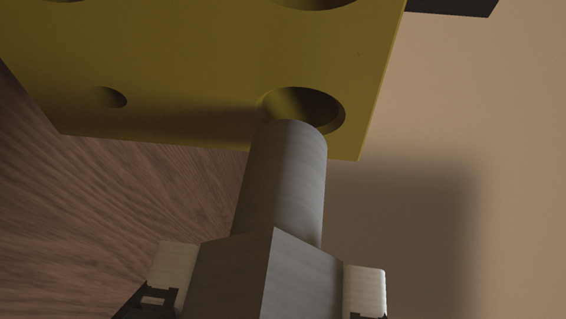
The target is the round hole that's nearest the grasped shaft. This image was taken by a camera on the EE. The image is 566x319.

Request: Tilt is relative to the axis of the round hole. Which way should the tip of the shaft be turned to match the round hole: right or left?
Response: Left
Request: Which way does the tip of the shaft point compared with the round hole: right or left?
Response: Right
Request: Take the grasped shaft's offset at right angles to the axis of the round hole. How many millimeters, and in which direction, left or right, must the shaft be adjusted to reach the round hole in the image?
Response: 1.9 mm, right
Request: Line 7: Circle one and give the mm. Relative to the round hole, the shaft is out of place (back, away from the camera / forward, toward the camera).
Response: Back, away from the camera, 6.1 mm
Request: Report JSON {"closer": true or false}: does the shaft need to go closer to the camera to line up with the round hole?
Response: {"closer": true}
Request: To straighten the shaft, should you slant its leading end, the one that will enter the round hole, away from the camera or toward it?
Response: toward
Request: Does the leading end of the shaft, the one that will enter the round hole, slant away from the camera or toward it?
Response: away
